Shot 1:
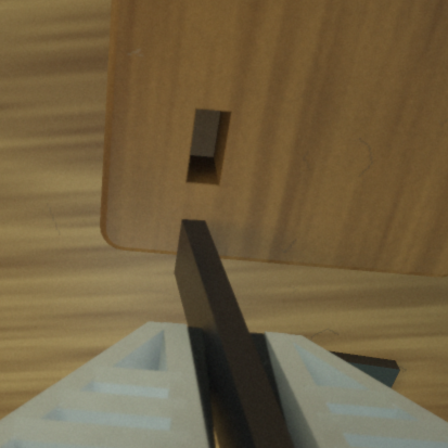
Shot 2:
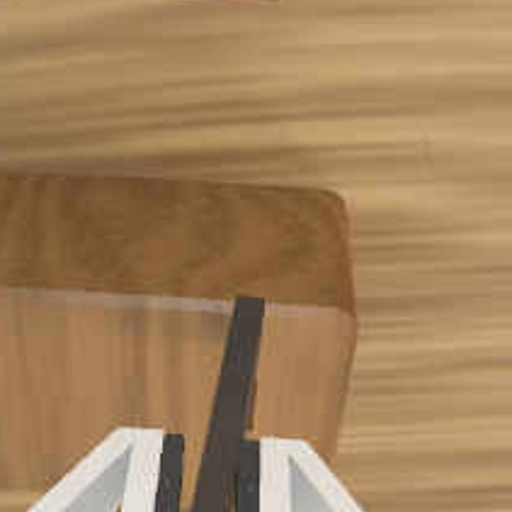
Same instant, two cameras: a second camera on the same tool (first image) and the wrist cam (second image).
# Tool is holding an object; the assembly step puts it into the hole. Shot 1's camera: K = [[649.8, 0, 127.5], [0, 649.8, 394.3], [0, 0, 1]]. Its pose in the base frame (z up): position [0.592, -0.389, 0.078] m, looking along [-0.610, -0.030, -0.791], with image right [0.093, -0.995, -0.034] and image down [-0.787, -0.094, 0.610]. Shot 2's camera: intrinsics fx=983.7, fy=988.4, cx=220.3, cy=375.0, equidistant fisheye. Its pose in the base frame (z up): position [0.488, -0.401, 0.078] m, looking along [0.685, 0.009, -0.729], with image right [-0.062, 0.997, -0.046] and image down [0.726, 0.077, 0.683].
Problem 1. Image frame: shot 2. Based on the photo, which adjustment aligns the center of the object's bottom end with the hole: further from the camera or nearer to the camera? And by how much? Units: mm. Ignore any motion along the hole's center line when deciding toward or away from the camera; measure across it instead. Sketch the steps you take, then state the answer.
Shot 2: leading end at (248, 323), hole at (235, 405)
Shot 1: leading end at (189, 246), hole at (208, 148)
Let g be the gap along the axis, d the offset away from shot 2's camera, and s the offset to the right in shot 2
s ≈ 1.0 mm
In shot 2 it looks -8.9 mm out along the axis: 0.71 g + 0.71 d = -8.9
In shot 1 it looks 11.4 mm out along the axis: 0.3 g - 0.9 d - 0.31 s = 11.4
Solving: g = 0.4 mm, d = -12.9 mm
=> further, 12.9 mm
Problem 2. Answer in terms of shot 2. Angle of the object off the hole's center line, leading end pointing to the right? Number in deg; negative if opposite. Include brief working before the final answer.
Leading end at (248, 323)
20 mm back along its center line: (222, 462)
If it were straight, that would be at (243, 463)
The difference has a component of 21.0 px to the left
At about 10.79 px/mm, that's 21.0 / 10.79 = 1.9 mm
Its tail end leans asin(1.9 / 20) = 5° that way, so its leading end points to the right
=> 5
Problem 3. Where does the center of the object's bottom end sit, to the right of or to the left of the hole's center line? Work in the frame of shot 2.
right
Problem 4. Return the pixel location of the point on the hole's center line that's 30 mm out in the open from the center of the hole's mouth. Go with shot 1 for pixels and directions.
(230, 256)
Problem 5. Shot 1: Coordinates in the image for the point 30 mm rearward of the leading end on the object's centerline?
(231, 378)
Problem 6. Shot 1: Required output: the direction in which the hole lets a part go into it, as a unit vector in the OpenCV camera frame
[0.03, -0.61, 0.79]
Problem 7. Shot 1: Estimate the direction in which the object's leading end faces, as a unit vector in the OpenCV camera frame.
[-0.06, -0.61, 0.79]
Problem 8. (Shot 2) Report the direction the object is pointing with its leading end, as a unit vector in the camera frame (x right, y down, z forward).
[0.14, -0.68, 0.72]
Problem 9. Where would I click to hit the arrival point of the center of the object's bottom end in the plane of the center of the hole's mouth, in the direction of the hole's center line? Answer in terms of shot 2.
(248, 321)
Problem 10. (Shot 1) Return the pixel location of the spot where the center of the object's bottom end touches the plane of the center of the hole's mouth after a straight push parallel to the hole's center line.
(188, 245)
